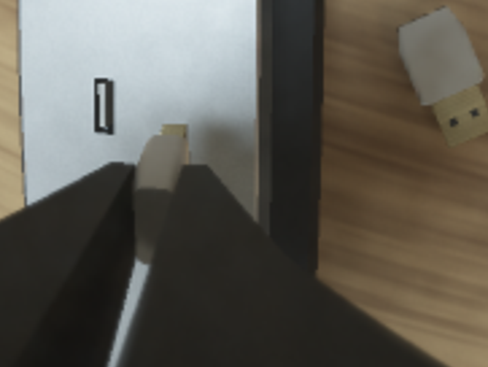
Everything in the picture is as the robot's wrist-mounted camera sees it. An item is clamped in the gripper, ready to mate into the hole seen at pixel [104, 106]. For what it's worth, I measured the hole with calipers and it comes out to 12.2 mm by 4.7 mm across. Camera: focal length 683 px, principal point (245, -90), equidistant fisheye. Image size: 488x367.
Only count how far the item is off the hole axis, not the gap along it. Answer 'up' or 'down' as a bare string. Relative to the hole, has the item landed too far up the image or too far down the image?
down

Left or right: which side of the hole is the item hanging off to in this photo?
right

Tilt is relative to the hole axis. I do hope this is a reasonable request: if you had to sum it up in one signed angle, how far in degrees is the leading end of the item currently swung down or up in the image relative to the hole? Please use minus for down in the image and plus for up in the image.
+4°

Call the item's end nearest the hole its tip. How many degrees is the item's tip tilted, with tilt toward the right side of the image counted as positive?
-14°

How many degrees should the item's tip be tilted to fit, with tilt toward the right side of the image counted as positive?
14°
